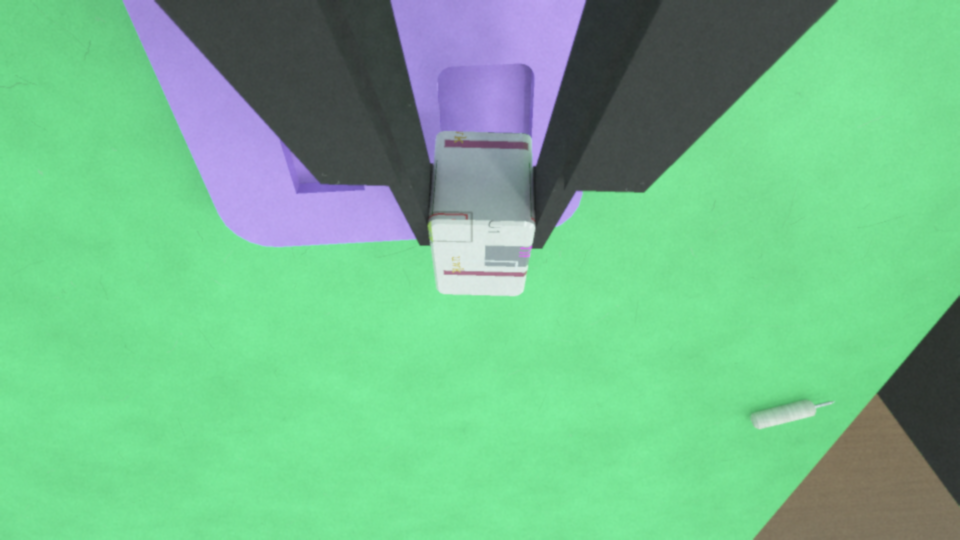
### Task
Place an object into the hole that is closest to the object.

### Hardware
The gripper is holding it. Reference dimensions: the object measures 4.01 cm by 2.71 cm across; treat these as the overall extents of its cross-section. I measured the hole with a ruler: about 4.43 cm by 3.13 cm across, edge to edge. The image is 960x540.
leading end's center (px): (482,176)
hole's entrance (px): (486,129)
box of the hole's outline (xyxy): [435, 62, 535, 187]
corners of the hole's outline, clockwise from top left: (435,67), (535,62), (529,182), (445,187)
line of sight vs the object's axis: 50°
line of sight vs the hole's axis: 28°
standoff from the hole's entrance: 2.46 cm
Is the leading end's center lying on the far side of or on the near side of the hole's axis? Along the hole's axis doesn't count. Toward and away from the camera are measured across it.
far side
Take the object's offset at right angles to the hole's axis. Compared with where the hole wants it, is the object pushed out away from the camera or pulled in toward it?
Pushed out
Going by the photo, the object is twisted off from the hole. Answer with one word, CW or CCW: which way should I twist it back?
CCW
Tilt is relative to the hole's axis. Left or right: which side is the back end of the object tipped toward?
Left
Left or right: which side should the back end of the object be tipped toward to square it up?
Right
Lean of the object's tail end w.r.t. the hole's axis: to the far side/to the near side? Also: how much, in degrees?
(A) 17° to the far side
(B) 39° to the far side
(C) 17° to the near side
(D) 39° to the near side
A
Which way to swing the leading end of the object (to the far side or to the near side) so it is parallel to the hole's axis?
far side
